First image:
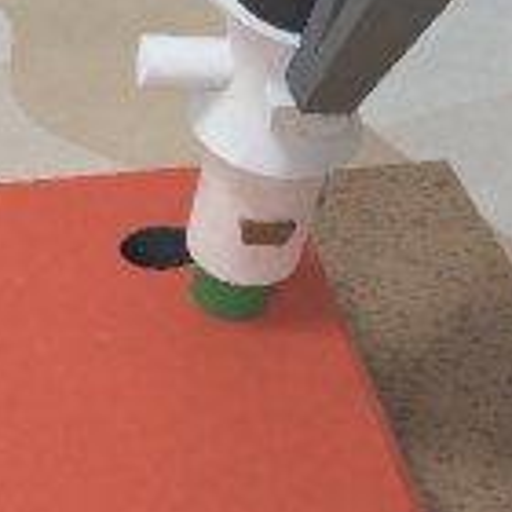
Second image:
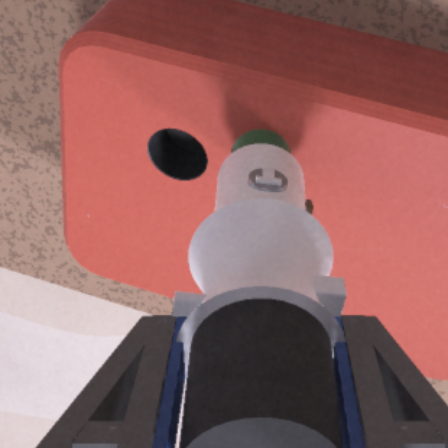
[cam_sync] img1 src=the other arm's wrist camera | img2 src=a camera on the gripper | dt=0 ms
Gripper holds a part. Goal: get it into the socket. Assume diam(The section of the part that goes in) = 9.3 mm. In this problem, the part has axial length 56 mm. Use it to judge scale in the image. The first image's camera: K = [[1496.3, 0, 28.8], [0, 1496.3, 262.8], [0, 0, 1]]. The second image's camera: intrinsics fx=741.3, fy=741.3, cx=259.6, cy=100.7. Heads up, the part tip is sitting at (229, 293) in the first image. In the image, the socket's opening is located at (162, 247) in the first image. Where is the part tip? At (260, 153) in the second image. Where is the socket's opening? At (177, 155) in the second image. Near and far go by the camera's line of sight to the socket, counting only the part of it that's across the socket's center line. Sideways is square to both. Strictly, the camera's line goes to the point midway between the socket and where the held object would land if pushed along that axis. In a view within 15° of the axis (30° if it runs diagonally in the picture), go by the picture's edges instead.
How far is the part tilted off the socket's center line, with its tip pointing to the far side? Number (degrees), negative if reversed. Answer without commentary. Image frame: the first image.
+12.9

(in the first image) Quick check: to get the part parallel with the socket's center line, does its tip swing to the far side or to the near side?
near side

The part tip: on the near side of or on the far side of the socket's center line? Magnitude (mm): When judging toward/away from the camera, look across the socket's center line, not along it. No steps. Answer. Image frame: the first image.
13.0 mm to the near side

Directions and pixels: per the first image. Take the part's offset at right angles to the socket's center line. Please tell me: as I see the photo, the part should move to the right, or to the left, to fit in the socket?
To the left

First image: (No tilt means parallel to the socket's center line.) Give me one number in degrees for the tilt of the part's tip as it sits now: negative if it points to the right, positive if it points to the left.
+10.2°

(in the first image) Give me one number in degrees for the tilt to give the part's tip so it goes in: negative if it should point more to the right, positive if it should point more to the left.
-10.2°
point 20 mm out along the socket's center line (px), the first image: (157, 98)
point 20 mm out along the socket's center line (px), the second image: (128, 236)
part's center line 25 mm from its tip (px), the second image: (260, 254)
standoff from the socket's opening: 1.4 mm
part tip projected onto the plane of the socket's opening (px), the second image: (263, 148)
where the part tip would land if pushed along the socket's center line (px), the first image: (230, 304)
